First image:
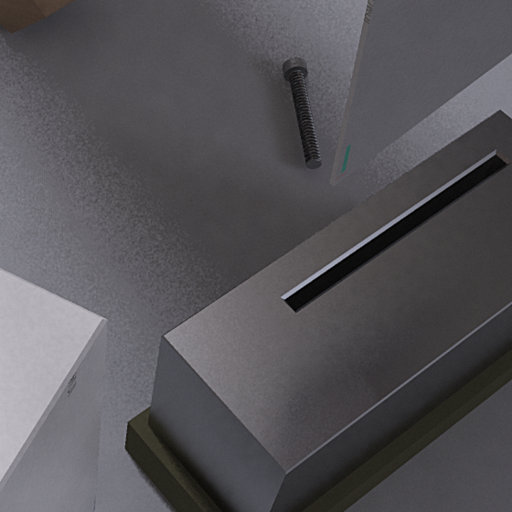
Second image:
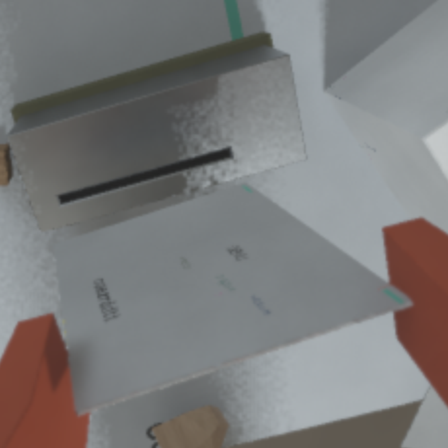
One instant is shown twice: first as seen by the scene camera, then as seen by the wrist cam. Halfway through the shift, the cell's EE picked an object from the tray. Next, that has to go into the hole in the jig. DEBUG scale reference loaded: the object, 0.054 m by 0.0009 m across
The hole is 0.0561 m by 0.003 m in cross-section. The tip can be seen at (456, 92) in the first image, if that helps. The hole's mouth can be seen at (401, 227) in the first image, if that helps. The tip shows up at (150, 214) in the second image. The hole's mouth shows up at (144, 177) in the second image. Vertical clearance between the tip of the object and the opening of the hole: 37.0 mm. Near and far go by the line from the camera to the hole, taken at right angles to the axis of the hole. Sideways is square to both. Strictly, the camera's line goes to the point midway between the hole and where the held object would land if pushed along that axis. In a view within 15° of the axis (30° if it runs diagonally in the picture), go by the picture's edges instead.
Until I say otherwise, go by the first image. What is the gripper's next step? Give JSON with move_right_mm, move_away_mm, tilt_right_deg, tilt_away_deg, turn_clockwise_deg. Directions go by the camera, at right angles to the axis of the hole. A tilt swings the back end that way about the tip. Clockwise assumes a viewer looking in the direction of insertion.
{"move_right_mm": 0.6, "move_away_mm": -0.4, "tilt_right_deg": 3, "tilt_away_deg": 7, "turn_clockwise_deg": 0}

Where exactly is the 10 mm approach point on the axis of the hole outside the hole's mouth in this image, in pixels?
(415, 195)

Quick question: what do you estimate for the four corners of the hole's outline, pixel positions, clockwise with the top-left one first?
(285, 297), (496, 152), (508, 162), (296, 309)

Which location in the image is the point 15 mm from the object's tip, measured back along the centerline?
(477, 31)

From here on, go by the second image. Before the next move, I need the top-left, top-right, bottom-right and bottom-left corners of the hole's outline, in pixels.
(57, 196), (229, 148), (231, 157), (60, 205)

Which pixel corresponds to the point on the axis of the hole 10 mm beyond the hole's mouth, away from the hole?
(145, 185)

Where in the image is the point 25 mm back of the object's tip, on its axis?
(168, 241)

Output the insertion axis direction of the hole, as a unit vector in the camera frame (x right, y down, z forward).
[-0.03, -0.43, 0.90]

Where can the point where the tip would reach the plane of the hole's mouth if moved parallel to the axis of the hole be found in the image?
(144, 179)

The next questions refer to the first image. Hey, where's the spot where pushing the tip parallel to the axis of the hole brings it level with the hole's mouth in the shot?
(398, 224)
